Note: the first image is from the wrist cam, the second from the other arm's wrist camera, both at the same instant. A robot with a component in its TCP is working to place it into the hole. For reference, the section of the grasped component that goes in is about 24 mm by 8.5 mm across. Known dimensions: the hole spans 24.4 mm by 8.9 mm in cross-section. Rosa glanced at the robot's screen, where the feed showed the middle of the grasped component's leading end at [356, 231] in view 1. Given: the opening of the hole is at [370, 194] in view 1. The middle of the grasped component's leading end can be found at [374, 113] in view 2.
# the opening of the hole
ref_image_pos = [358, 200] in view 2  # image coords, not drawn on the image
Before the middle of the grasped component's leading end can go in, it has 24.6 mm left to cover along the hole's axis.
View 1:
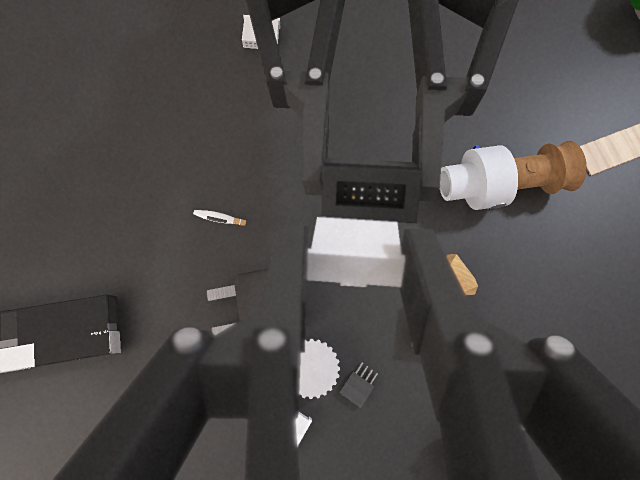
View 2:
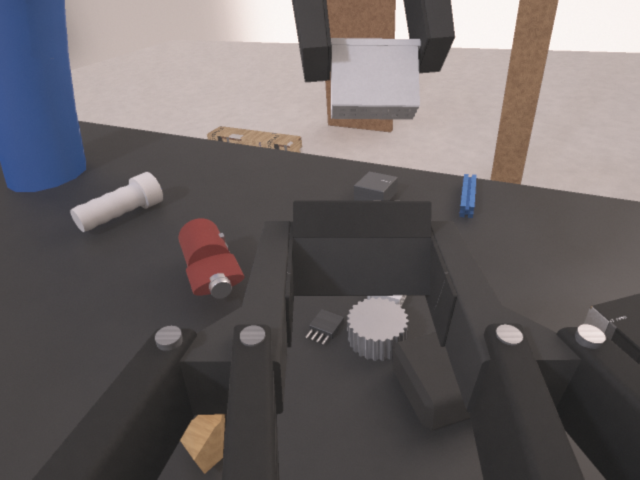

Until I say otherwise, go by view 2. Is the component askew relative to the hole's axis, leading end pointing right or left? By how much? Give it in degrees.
right, 1°

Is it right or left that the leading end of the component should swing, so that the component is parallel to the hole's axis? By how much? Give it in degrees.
left, 1°

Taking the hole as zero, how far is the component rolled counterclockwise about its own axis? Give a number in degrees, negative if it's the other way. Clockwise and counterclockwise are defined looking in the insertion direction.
0

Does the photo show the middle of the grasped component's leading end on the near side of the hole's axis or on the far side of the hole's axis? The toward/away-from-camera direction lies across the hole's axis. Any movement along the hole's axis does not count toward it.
far side

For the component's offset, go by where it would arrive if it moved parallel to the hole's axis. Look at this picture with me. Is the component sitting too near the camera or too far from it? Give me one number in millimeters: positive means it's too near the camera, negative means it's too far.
-7 mm

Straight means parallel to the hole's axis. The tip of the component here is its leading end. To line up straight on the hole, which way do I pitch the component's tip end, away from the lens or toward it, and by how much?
Away from the lens, 15°

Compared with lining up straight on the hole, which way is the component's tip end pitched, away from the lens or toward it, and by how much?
Toward the lens, 15°

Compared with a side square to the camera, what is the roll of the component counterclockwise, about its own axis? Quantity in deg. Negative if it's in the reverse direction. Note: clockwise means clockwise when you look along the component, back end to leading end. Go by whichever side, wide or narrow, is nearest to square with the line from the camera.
8
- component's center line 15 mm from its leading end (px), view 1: [355, 259]
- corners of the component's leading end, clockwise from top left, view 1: [317, 216], [397, 221], [394, 245], [316, 240]
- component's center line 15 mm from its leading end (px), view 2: [373, 64]
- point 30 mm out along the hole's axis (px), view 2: [359, 87]
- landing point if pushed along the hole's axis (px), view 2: [373, 200]
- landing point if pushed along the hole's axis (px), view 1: [355, 212]

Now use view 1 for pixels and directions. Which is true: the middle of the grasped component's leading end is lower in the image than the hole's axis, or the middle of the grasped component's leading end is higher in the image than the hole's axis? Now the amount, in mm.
lower, 7 mm

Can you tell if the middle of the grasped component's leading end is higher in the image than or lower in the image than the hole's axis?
lower

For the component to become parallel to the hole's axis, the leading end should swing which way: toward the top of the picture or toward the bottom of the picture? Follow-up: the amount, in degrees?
down, 15°

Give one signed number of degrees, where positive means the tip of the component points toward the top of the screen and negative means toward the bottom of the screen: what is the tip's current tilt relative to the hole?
15

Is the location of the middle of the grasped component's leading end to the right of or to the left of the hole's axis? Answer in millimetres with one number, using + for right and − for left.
-5

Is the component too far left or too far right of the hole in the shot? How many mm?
Left, 5 mm
